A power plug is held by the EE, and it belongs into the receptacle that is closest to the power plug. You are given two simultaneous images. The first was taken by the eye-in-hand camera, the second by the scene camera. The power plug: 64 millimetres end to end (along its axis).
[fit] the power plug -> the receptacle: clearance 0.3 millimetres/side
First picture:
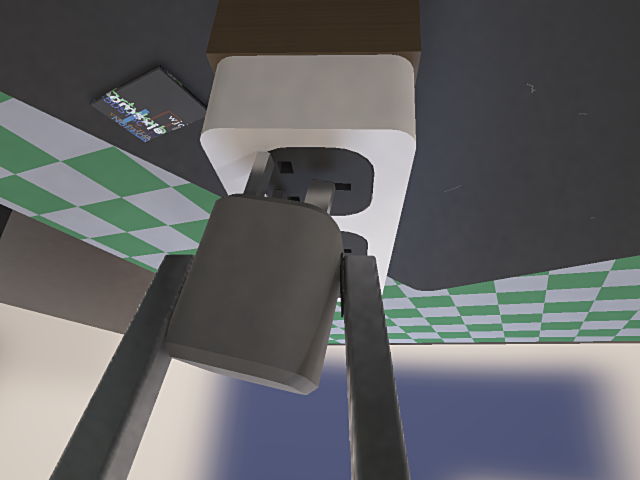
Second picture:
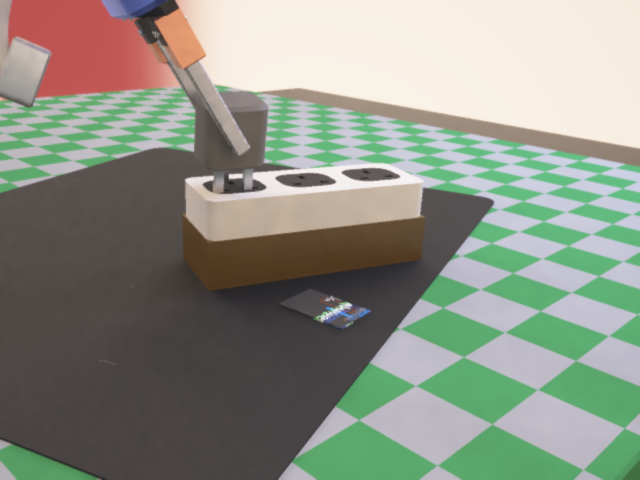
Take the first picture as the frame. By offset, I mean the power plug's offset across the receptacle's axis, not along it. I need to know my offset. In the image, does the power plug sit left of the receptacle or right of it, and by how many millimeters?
Left of it, 5.4 mm

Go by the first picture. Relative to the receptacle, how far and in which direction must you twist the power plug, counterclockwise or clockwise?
Twist it 3° clockwise.

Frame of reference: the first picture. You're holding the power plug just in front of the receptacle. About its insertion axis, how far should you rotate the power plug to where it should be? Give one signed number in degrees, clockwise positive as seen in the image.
+3°

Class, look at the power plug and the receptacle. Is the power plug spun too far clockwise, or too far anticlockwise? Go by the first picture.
anticlockwise

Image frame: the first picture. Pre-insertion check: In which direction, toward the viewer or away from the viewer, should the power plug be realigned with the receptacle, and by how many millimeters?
Away from the viewer, 6.0 mm

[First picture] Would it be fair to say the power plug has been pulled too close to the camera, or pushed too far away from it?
pulled

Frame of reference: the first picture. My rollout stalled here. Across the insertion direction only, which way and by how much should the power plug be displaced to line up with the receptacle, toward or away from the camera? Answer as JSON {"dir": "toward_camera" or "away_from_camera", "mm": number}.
{"dir": "away_from_camera", "mm": 6.0}

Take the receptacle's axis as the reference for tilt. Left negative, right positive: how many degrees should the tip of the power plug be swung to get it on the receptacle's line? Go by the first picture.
-9°

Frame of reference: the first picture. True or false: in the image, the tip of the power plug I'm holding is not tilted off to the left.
True
